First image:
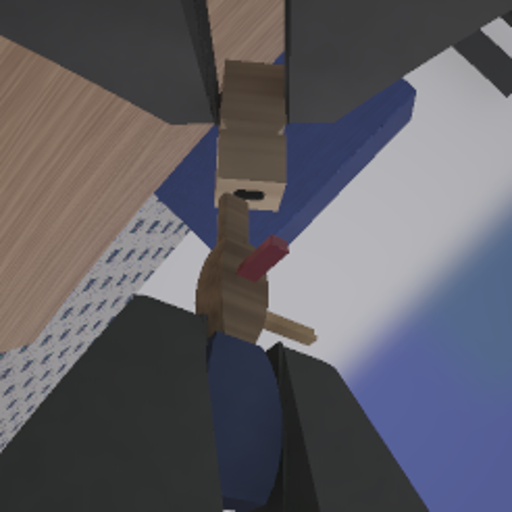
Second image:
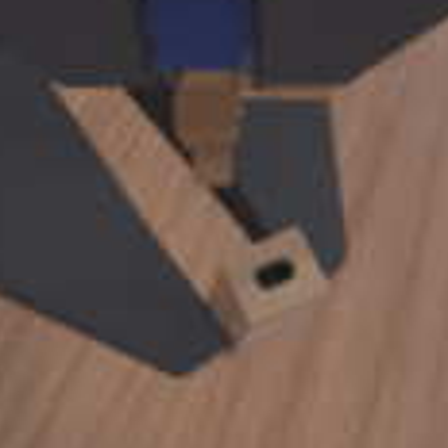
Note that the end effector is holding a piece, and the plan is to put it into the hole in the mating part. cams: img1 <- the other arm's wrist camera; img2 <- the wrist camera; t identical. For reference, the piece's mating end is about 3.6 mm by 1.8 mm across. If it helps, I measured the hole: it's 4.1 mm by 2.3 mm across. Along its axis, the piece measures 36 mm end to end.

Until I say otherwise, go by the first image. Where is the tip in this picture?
[233, 201]
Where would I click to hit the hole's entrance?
[248, 195]
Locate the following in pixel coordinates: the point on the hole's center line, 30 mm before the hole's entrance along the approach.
[245, 412]
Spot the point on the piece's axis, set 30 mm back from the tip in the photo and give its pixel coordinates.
[229, 443]
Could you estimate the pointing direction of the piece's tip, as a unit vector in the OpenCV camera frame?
[-0.04, -0.84, 0.54]
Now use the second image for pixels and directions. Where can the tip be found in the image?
[213, 179]
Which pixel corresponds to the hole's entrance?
[274, 274]
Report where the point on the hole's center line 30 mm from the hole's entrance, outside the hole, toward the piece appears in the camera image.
[326, 177]
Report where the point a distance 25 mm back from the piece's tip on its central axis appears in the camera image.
[202, 16]
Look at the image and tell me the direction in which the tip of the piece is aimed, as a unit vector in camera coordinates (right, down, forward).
[-0.02, 0.28, 0.96]
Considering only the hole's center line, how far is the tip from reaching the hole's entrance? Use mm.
7 mm
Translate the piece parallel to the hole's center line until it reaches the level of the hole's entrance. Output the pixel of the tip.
[208, 202]
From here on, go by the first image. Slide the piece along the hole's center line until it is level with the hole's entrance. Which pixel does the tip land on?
[235, 151]
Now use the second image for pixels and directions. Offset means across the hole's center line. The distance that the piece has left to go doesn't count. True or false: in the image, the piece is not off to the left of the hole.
False
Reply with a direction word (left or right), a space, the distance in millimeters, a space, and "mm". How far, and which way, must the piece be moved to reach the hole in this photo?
right 9 mm
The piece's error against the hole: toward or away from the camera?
Away
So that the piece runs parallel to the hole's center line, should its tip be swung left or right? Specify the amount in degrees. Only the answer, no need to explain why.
left, 10°
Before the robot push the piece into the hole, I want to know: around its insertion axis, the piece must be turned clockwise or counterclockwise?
Counterclockwise
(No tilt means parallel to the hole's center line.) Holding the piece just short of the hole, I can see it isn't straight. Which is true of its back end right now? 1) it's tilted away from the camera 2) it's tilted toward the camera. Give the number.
1
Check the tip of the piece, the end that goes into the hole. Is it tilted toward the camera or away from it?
Toward the camera
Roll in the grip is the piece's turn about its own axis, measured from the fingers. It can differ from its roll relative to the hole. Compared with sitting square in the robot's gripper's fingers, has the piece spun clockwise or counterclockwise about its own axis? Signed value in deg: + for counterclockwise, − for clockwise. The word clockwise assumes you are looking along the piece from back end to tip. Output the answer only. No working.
0
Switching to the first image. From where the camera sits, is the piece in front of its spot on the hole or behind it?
in front
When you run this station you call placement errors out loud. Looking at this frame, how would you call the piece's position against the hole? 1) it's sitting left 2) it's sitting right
1
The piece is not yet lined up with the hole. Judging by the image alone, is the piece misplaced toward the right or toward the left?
Toward the left
